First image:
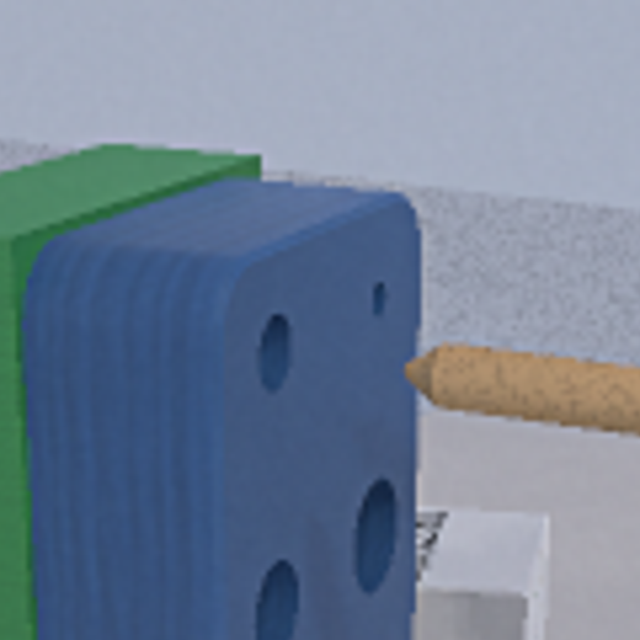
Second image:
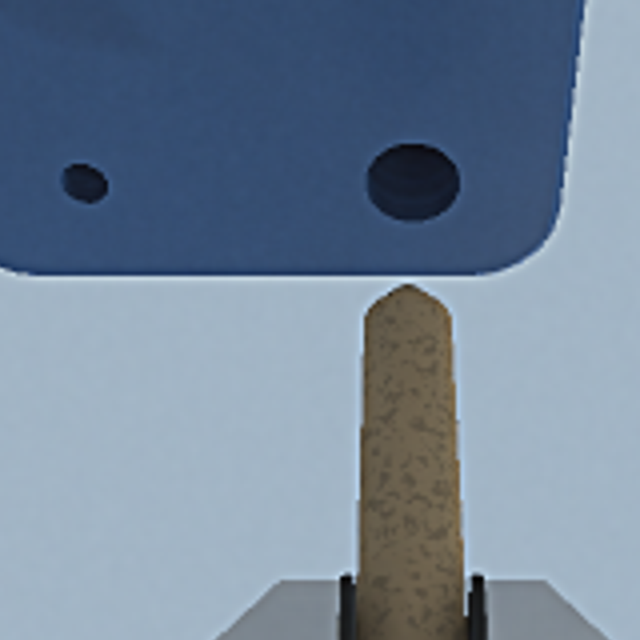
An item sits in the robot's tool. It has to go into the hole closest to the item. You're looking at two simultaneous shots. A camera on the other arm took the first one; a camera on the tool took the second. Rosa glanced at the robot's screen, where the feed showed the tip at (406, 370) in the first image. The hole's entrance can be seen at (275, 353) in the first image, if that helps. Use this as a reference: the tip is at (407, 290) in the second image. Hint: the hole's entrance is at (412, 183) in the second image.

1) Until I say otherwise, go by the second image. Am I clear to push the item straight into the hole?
Yes. It's lined up and straight, so push it straight in.
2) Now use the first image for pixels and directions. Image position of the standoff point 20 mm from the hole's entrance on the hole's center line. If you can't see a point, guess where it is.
(424, 370)
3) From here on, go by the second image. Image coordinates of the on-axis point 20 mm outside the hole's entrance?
(412, 311)
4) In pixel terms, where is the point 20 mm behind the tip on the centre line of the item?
(409, 447)
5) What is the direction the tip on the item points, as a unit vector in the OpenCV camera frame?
[-0.01, -0.74, 0.67]
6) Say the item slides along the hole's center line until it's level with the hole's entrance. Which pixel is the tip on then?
(407, 180)
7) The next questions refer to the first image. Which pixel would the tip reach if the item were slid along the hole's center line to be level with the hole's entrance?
(277, 355)
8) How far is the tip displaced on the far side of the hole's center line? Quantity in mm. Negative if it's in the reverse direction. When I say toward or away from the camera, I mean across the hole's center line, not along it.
0.6
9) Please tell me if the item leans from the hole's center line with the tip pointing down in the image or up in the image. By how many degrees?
1 degree up
